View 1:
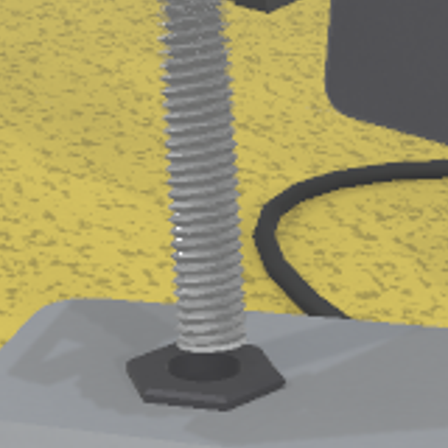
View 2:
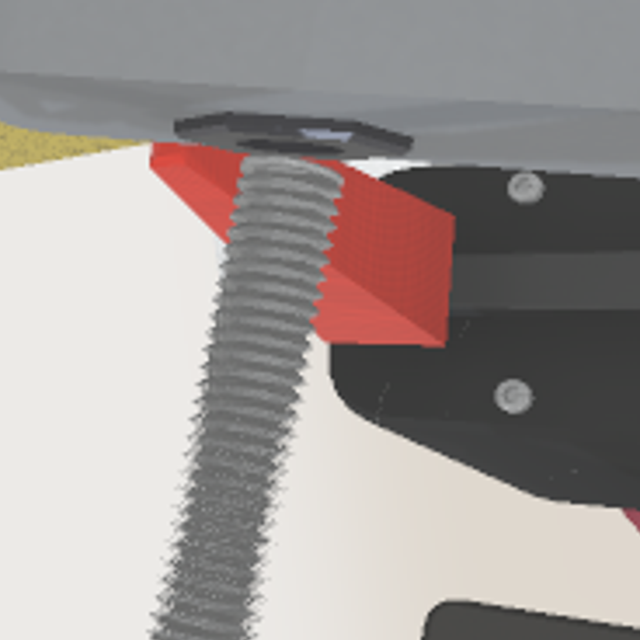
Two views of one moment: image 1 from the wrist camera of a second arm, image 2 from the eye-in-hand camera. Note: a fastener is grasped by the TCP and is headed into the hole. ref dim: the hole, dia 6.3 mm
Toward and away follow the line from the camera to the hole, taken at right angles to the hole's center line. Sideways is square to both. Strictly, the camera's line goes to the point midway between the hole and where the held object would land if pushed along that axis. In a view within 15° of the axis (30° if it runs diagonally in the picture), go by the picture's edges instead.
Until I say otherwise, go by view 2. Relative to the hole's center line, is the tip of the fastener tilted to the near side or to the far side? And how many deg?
7° to the far side
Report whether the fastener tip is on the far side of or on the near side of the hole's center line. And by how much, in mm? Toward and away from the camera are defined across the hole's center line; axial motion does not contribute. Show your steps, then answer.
View 2: tip at [292, 168], hole at [289, 147]
View 1: tip at [212, 344], hole at [204, 366]
Let g be the gap along the axis, d the offset away from view 2's camera, and s the offset to the right in view 2
s ≈ 0.3 mm
In view 2 it looks 1.2 mm out along the axis: 0.99 g + 0.12 d = 1.2
In view 1 it looks 1.8 mm out along the axis: 0.92 g - 0.38 d - 0.11 s = 1.8
Solving: g = 1.4 mm, d = -1.5 mm
Answer: 1.5 mm to the near side
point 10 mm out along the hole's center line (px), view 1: [205, 251]
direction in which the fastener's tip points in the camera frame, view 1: [0.12, 0.94, 0.32]
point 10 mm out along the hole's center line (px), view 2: [277, 313]
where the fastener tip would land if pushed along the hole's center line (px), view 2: [294, 144]
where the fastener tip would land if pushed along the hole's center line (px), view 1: [212, 359]
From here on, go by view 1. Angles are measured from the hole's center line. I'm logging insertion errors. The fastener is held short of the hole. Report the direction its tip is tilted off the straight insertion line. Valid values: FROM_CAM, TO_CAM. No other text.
TO_CAM
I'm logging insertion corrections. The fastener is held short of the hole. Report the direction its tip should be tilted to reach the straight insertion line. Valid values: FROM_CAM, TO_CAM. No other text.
FROM_CAM
